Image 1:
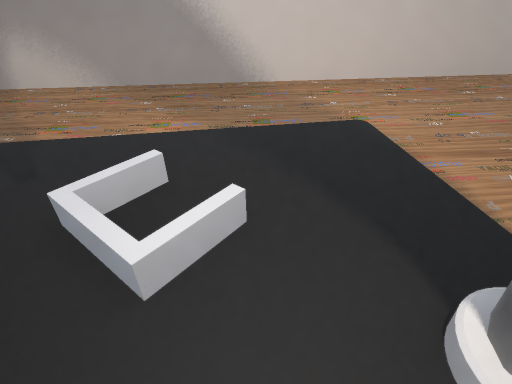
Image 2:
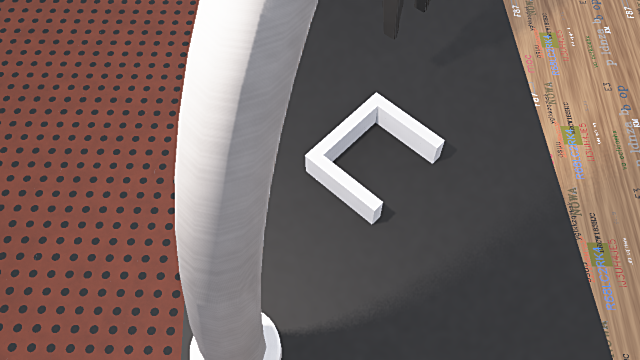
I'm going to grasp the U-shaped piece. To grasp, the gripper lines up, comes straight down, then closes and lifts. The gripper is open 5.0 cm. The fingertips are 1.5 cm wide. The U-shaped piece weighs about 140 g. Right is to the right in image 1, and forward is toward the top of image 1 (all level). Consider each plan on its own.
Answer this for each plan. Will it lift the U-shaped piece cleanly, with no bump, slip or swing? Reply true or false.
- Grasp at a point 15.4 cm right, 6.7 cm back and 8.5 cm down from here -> true
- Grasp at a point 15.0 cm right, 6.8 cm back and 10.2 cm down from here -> true
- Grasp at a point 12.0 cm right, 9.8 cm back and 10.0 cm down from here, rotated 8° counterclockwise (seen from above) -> false
